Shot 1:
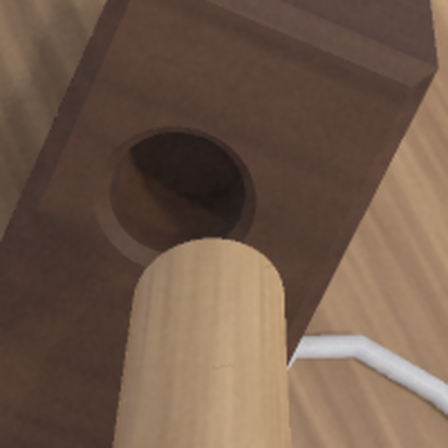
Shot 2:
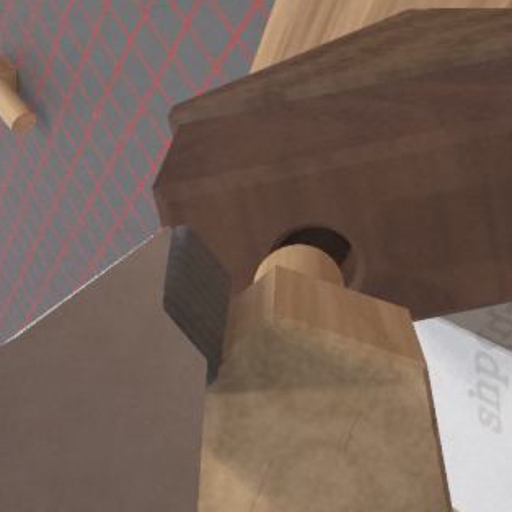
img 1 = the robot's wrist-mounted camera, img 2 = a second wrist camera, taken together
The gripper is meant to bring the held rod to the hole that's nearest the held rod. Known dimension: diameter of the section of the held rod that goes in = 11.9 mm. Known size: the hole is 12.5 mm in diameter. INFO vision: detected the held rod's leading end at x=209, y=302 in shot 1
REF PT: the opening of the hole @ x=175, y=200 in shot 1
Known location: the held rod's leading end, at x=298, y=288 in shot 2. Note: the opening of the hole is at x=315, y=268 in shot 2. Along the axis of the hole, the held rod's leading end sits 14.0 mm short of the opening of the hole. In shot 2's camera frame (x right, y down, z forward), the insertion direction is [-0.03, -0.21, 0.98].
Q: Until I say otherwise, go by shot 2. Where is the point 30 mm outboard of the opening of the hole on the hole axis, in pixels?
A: x=322, y=394
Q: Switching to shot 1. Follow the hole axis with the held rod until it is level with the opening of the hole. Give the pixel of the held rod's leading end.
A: x=230, y=205
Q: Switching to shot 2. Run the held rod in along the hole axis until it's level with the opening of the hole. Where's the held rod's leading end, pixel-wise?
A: x=298, y=241
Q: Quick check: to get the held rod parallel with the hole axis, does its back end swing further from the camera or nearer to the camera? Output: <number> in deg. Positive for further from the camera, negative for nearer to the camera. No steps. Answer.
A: 8
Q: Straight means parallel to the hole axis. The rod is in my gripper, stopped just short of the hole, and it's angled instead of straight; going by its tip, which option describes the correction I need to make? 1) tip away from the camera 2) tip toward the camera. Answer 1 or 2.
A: 2
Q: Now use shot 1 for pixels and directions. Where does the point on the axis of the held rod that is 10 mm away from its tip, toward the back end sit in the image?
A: x=204, y=399
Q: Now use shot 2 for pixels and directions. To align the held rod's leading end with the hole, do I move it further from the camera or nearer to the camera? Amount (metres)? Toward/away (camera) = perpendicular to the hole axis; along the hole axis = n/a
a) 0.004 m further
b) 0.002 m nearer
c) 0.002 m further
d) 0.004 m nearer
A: a
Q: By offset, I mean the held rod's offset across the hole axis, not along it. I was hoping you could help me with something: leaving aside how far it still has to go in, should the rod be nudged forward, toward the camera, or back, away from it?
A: back
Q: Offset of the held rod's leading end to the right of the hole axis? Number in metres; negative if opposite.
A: -0.002
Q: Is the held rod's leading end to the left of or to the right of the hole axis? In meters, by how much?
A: 0.002 m left
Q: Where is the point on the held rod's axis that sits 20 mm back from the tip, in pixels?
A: x=300, y=358
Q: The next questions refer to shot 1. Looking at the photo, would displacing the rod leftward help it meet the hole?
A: Yes
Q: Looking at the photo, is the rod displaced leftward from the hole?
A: No
